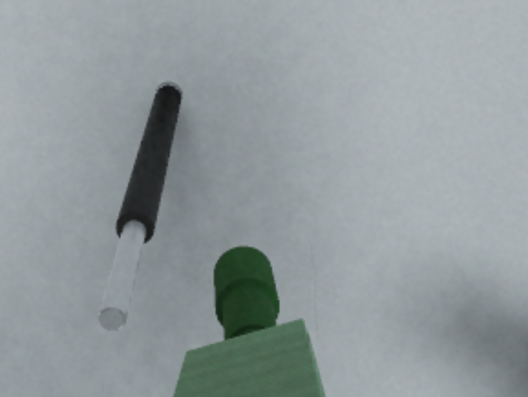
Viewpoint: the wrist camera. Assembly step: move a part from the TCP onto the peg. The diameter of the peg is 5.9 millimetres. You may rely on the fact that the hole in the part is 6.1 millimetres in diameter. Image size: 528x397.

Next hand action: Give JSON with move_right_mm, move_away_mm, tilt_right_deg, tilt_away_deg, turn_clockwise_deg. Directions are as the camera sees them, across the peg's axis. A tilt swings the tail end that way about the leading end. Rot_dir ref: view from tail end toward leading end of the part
{"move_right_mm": -25.2, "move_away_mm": 16.2, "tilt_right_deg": -2, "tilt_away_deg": 8, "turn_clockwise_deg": 0}

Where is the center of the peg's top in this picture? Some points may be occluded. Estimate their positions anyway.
(111, 320)

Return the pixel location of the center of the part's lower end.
(242, 272)

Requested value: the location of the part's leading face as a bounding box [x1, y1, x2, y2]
[213, 245, 272, 299]

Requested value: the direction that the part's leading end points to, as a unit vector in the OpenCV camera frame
[-0.05, -0.25, 0.97]

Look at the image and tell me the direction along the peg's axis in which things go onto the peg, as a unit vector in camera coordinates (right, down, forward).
[0.00, -0.39, 0.92]

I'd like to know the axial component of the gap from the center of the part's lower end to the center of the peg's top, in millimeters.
1.3

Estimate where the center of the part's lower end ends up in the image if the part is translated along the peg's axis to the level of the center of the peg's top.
(242, 269)

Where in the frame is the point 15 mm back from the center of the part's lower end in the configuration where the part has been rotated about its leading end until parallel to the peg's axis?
(243, 318)
